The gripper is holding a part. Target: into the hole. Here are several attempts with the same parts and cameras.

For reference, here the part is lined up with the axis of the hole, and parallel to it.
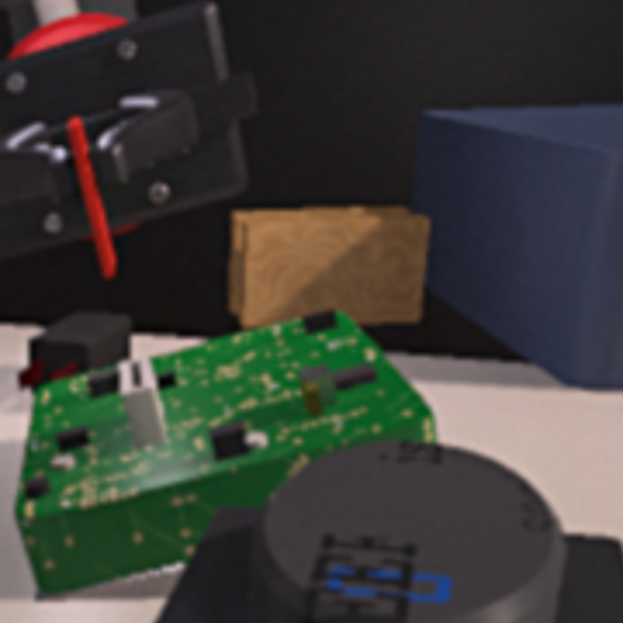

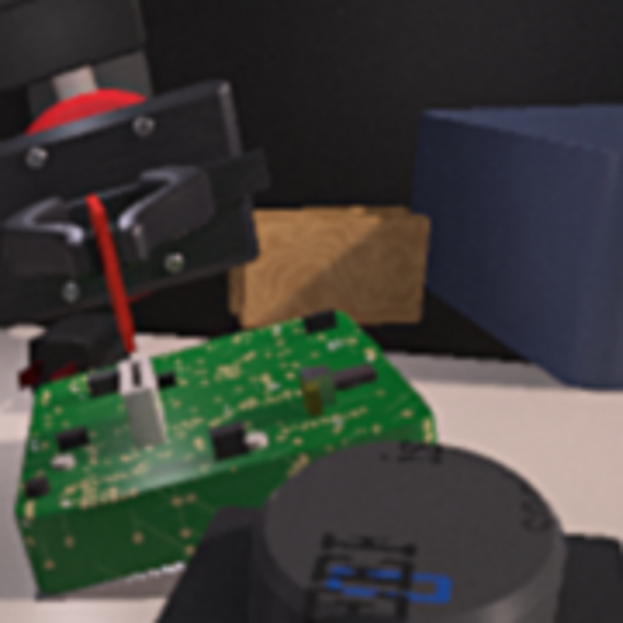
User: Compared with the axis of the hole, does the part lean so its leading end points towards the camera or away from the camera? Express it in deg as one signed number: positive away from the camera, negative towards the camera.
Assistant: 2.5
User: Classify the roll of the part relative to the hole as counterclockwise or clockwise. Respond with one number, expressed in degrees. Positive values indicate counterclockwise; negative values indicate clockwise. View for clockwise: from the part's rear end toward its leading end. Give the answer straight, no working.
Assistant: 4.3
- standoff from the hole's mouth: 8 mm

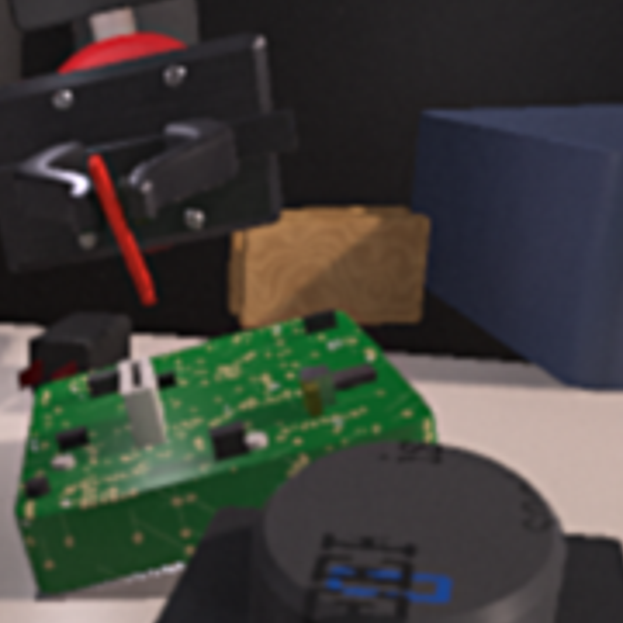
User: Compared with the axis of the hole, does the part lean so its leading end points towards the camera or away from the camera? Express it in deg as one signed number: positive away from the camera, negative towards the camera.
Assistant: -0.3
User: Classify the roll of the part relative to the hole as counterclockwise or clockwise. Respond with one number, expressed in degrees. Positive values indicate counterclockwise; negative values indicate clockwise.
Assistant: 0.0
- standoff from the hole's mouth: 17 mm

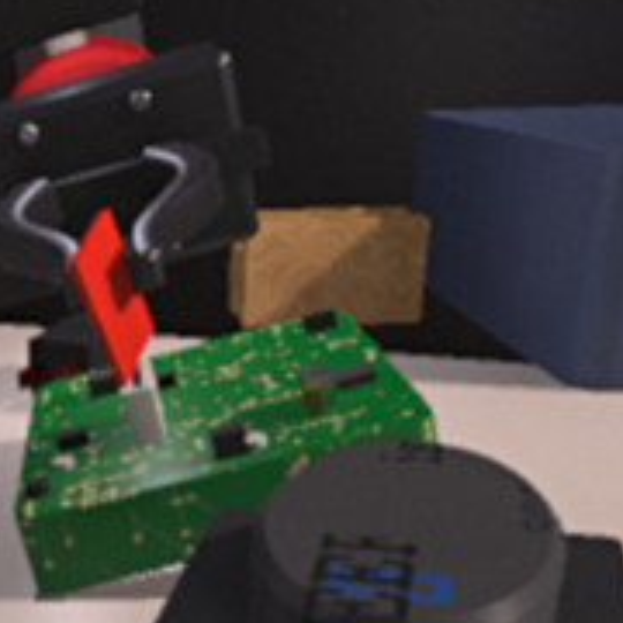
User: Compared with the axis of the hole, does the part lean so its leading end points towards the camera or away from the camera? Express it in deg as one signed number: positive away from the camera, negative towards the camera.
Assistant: 12.8
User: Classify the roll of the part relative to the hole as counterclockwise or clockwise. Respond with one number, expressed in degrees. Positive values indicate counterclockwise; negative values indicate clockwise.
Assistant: -22.5
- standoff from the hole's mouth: 4 mm

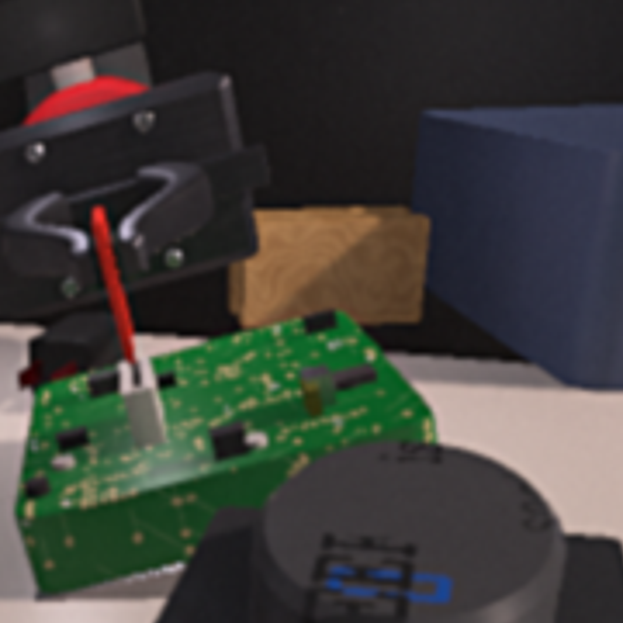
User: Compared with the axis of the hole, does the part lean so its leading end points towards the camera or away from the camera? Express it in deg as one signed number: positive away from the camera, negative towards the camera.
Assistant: 0.1
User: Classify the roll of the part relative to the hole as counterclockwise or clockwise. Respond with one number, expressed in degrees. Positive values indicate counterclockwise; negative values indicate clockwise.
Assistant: 0.0
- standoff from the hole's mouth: 5 mm
